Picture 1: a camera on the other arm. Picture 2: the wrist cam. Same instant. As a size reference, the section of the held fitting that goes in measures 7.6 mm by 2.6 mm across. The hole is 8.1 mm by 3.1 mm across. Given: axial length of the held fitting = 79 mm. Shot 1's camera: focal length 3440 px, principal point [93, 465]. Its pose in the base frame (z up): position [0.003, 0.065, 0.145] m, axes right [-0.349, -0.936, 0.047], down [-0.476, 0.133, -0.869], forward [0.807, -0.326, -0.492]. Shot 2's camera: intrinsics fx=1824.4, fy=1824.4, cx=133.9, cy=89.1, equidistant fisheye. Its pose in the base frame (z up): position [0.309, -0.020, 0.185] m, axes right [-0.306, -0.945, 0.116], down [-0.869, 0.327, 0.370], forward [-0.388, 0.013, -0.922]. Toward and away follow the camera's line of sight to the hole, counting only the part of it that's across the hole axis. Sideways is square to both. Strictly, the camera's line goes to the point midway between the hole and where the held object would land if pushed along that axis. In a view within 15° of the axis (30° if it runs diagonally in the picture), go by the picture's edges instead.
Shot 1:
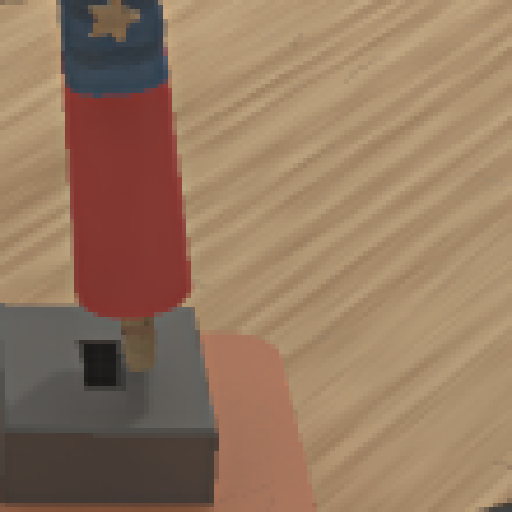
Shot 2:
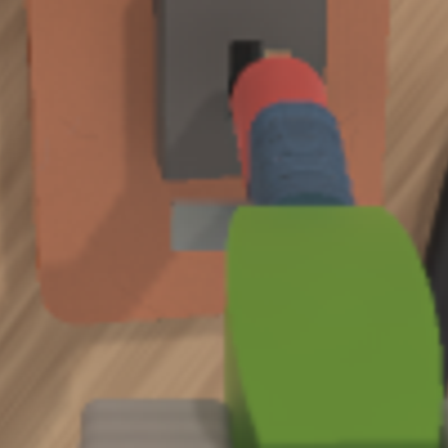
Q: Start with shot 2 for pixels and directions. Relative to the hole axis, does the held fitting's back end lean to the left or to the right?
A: left

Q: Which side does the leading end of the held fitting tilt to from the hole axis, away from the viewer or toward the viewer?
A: away

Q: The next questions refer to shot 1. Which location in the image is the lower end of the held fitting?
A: [139, 355]

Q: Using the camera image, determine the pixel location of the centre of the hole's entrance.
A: [102, 364]

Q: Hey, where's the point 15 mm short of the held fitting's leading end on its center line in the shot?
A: [125, 188]

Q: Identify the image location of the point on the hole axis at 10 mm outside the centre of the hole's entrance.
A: [108, 254]

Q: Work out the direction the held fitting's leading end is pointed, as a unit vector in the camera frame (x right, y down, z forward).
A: [0.08, 0.87, 0.49]

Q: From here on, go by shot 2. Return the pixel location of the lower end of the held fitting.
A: [275, 79]

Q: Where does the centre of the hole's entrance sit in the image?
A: [245, 80]

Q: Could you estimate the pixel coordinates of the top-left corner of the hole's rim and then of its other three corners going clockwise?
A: [230, 44], [260, 42], [259, 116], [229, 117]

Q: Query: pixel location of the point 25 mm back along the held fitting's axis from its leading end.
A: [291, 181]

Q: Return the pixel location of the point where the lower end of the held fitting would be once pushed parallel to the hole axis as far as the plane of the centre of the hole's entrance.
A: [274, 76]

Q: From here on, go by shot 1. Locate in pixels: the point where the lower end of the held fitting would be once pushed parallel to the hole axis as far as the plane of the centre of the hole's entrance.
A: [139, 363]
